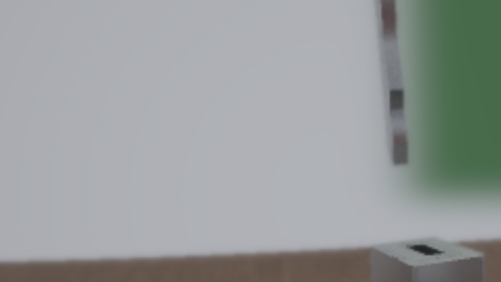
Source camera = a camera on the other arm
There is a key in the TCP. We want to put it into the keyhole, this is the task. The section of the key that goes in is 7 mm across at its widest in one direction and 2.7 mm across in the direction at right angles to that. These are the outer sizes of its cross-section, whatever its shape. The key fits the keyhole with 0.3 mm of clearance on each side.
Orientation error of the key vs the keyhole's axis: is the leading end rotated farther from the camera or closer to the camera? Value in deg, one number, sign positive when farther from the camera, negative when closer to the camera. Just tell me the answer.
-3
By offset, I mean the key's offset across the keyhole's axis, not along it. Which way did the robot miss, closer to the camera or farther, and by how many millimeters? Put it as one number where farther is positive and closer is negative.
+13 mm
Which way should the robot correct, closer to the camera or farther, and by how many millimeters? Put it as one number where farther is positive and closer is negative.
-13 mm
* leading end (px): (399, 164)
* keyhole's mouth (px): (424, 250)
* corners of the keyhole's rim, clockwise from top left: (405, 246), (423, 244), (445, 253), (427, 256)
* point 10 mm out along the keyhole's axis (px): (423, 187)
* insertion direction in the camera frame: [0.05, 0.99, 0.14]
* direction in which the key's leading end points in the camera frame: [0.08, 0.99, 0.08]
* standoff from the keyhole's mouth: 13 mm
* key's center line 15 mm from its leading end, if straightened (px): (395, 80)
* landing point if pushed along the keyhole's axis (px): (402, 234)
